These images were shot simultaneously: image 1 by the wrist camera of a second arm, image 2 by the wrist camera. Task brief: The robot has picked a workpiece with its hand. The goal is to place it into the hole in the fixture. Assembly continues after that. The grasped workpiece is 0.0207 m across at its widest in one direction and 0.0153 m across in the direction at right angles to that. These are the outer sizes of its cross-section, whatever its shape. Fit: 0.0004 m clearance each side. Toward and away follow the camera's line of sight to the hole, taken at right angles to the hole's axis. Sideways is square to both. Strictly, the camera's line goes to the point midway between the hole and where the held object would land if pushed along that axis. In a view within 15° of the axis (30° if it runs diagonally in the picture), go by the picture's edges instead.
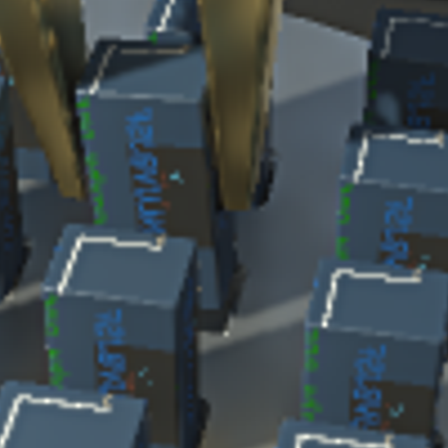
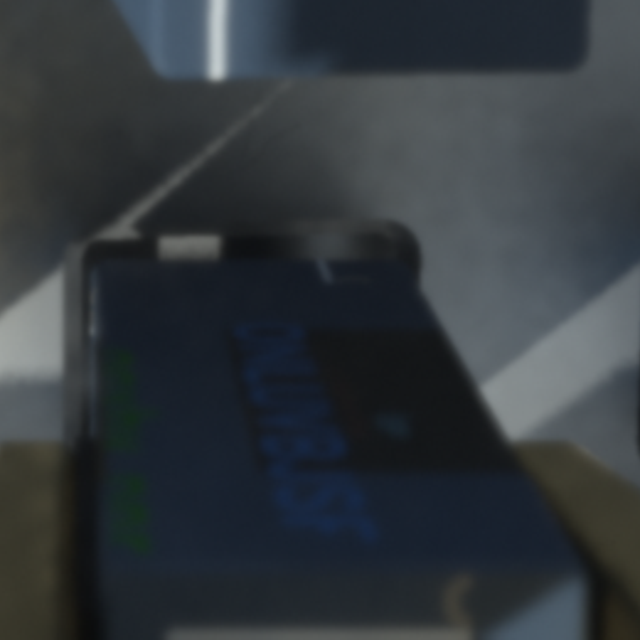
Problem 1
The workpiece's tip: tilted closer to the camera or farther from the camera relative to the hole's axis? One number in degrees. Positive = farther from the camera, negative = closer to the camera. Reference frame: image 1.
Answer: -1
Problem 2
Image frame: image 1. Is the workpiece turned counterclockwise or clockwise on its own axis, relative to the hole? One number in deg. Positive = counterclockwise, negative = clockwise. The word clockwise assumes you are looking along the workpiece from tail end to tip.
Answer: 0
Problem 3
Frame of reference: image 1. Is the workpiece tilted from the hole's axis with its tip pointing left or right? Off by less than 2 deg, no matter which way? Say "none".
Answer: Right
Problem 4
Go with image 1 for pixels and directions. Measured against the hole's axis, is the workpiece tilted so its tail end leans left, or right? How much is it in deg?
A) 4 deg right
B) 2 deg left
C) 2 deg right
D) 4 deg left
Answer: D
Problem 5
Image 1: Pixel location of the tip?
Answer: [173, 277]
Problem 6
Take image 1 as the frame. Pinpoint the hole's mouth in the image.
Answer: [173, 290]
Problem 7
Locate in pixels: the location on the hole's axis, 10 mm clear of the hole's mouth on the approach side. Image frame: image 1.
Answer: [172, 248]
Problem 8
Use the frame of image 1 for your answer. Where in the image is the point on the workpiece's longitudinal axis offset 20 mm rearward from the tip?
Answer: [163, 190]
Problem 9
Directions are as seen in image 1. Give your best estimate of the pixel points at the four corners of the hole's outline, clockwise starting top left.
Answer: [125, 253], [241, 268], [224, 329], [104, 313]
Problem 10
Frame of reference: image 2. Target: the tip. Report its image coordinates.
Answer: [249, 371]
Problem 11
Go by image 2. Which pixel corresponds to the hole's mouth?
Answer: [242, 357]
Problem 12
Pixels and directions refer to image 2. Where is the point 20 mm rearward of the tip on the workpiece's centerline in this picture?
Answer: [281, 493]
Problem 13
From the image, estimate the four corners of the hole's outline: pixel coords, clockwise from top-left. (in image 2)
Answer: [83, 244], [402, 238], [396, 466], [82, 475]
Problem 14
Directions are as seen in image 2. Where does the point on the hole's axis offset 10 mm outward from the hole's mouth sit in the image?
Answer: [267, 410]
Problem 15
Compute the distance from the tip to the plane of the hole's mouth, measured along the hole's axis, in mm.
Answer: 3.1
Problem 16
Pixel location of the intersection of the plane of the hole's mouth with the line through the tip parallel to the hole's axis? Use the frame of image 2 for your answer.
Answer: [242, 355]
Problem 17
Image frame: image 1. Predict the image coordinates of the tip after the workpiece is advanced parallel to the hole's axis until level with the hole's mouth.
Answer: [174, 289]
